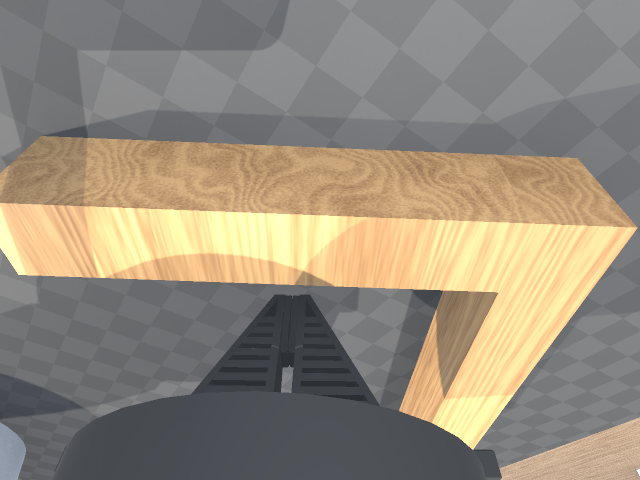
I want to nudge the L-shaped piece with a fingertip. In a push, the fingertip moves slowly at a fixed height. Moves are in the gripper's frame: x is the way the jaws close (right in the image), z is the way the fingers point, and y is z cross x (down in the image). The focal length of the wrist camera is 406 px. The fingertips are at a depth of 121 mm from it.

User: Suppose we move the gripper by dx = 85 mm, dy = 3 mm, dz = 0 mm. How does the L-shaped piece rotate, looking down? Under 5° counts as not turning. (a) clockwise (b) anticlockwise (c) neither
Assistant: c

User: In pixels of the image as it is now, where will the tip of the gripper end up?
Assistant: (574, 312)

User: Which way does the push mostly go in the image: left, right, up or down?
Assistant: right

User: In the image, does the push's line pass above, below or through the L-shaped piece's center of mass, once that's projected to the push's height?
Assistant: Through it

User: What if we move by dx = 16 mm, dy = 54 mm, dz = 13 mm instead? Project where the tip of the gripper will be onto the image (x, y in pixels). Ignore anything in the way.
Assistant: (340, 360)

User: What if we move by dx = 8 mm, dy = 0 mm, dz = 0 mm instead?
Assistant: (320, 303)
